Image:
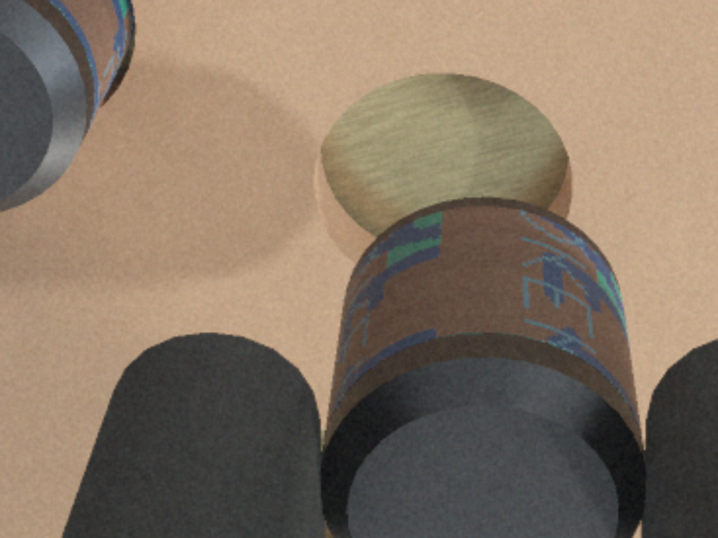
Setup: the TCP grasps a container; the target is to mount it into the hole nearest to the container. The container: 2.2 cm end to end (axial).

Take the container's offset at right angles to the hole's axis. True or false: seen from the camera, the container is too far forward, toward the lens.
True
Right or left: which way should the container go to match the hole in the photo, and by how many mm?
Left, 3.5 mm
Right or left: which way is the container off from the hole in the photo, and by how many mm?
Right, 3.5 mm
